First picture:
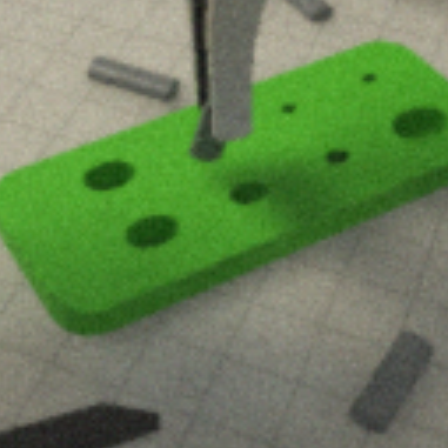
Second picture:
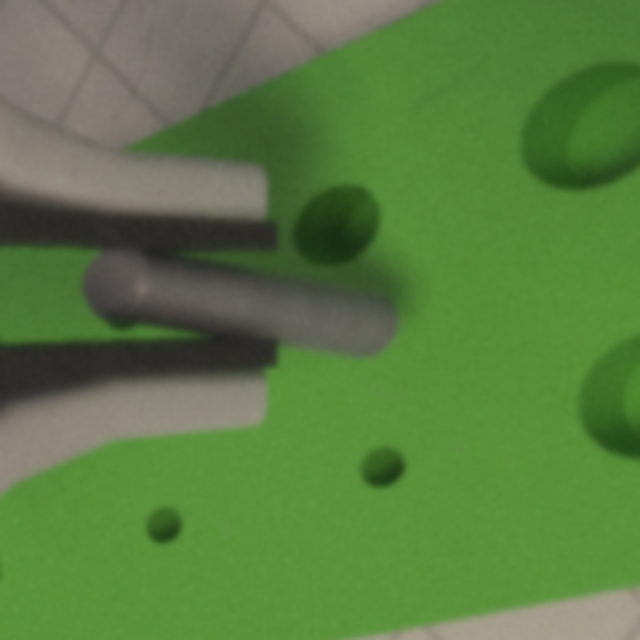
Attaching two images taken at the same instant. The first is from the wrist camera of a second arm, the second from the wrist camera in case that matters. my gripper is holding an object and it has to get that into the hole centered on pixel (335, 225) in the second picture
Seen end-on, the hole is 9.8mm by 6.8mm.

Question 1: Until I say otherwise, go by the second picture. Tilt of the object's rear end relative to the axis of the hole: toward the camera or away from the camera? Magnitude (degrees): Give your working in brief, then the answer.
If it were straight, the object would be seen about 37° from end-on
It's seen about 48° from end-on
Its rear end leans 48 - 37 = 11° away from the camera, so its tip points toward the camera
Answer: away, 11°
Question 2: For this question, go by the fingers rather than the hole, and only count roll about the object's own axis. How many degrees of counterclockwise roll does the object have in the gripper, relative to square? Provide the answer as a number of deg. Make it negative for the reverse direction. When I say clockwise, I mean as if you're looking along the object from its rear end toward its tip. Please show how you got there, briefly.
Across its tip, its midline runs from (365, 352) to (370, 297)
Square in the fingers, that would run from (364, 352) to (370, 297)
So it's rolled about 1° counterclockwise
Answer: 1
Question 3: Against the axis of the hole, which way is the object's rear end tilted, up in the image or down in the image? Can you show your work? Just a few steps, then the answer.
Tip at (367, 324)
20 mm back along its center line: (168, 291)
If it were straight, that would be at (200, 317)
The difference has a component of 23.1 px up in the image
At about 13.63 px/mm, that's 23.1 / 13.63 = 1.7 mm
Its rear end leans asin(1.7 / 20) = 5° that way, so its tip points down in the image
Answer: up
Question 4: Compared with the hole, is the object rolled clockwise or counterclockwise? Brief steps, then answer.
Across its tip, its midline runs from (365, 352) to (370, 297)
Matched to the hole, that would run from (370, 351) to (365, 299)
So it's rolled about 15° clockwise
Answer: clockwise
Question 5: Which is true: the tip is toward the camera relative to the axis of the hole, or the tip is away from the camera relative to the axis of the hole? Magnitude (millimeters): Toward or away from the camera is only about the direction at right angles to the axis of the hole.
toward, 9.2 mm
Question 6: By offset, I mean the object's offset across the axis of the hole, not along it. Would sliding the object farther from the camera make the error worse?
No
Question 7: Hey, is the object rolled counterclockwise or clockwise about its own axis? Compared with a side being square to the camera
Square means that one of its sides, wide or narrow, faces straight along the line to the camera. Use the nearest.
counterclockwise
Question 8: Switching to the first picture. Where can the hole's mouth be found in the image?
(248, 192)
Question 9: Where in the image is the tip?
(204, 154)
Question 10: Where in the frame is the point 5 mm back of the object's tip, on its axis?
(210, 140)
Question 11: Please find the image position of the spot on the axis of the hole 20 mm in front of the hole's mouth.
(253, 129)
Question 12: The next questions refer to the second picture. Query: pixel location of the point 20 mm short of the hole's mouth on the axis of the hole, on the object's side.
(177, 208)
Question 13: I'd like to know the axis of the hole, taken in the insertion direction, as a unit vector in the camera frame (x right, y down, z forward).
[0.65, 0.04, 0.76]
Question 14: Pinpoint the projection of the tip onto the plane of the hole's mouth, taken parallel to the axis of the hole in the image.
(412, 326)
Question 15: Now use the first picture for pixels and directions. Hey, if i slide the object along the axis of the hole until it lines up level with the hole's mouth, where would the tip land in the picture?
(204, 174)
